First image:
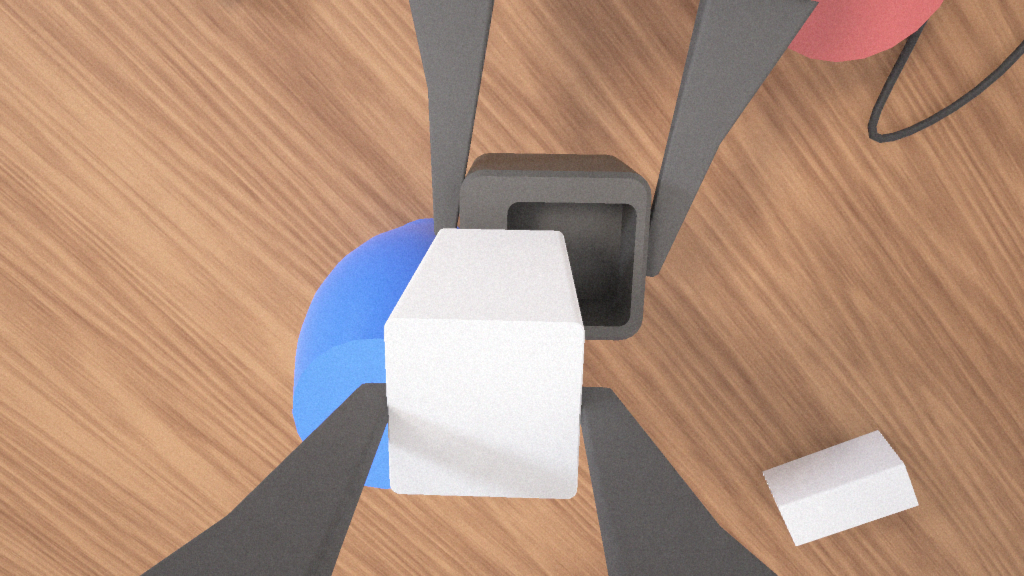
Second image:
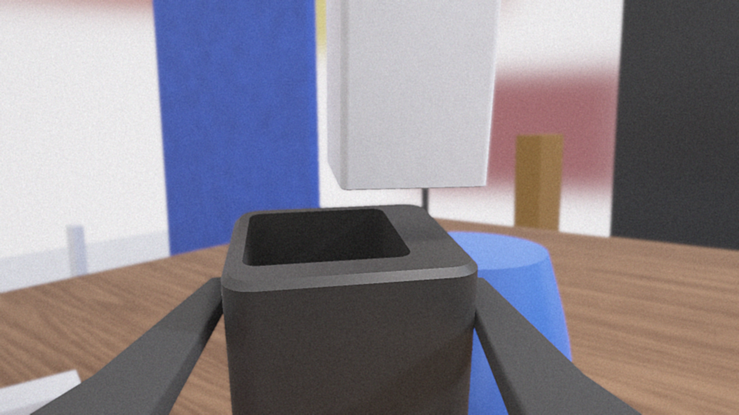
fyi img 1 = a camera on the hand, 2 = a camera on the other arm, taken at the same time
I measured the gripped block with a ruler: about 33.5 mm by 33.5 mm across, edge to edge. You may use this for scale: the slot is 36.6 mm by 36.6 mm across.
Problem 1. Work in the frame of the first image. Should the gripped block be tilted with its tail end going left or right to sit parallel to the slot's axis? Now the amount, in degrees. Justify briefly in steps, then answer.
Tip at (500, 289)
50 mm back along its center line: (490, 361)
If it were straight, that would be at (494, 360)
The difference has a component of 4.5 px left
At about 4.91 px/mm, that's 4.5 / 4.91 = 0.9 mm
Its tail end leans asin(0.9 / 50) = 1° that way, so its tip points right
Answer: Right, 1°
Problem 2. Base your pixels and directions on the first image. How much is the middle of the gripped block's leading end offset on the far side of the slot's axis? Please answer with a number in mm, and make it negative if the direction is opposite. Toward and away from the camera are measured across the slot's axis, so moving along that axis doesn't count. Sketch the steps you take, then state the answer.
The first image: tip at (500, 289), slot at (569, 265)
The second image: tip at (398, 172), slot at (322, 232)
Let g be the gap along the axis, d the offset away from the first image's camera, and s the offset to the right in the first image
s ≈ -20.1 mm
In the first image it looks 1.0 mm out along the axis: 0.26 g + 0.95 d + 0.18 s = 1.0
In the second image it looks 14.5 mm out along the axis: 0.94 g + 0.33 d - 0.07 s = 14.5
Solving: g = 13.5 mm, d = 1.2 mm
Answer: 1.2
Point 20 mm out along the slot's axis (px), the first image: (575, 284)
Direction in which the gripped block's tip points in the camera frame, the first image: [0.03, -0.28, 0.96]
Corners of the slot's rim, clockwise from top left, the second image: (250, 214), (381, 208), (413, 256), (241, 267)
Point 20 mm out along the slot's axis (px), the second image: (320, 152)
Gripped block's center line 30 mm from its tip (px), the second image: (403, 48)
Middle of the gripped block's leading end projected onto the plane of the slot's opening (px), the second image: (397, 224)
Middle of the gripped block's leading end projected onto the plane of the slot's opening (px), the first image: (501, 276)
